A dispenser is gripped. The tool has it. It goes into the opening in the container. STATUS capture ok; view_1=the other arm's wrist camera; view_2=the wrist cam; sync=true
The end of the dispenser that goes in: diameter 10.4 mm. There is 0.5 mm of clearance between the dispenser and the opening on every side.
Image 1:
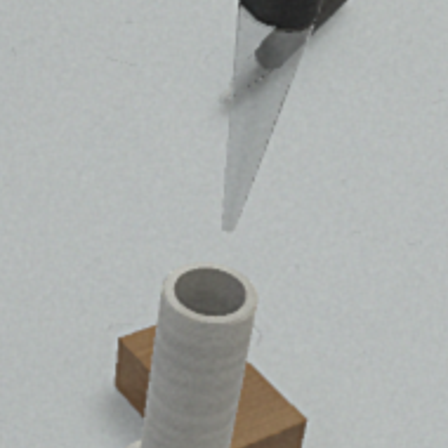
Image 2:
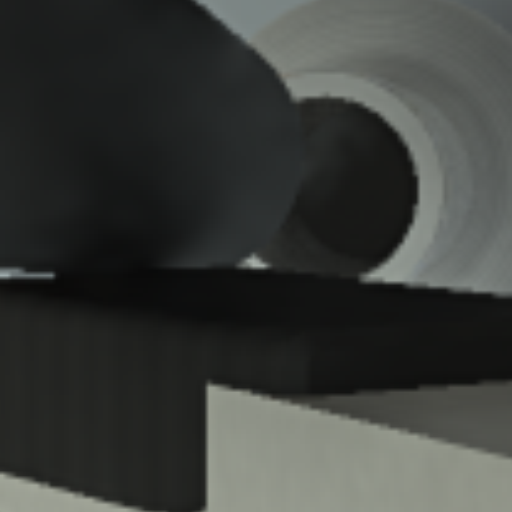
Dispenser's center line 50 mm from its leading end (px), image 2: [131, 135]
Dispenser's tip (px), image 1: [228, 227]
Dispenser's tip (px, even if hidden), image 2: [275, 193]
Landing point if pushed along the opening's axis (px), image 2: [296, 191]
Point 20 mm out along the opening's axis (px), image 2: [289, 195]
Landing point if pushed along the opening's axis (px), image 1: [218, 287]

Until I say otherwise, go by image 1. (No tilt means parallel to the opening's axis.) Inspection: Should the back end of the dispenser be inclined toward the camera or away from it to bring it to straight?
The back end should be inclined 2° away from the camera.

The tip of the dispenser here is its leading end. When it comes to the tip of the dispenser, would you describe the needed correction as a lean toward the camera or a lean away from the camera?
Toward
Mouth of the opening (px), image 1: [210, 291]
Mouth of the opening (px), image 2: [323, 190]

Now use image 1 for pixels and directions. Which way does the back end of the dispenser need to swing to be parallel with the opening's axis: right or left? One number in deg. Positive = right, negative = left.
-2

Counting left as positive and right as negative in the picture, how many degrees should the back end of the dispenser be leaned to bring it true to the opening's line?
2°

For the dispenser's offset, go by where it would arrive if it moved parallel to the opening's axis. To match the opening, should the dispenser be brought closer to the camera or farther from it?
Closer
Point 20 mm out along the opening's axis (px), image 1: [227, 188]
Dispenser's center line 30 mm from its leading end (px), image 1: [265, 61]
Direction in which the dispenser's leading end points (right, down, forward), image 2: [0.09, 0.10, 0.99]
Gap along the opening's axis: 11.9 mm

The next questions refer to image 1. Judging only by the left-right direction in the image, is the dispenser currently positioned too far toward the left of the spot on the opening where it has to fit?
No

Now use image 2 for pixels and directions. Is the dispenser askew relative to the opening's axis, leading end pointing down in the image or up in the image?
Down
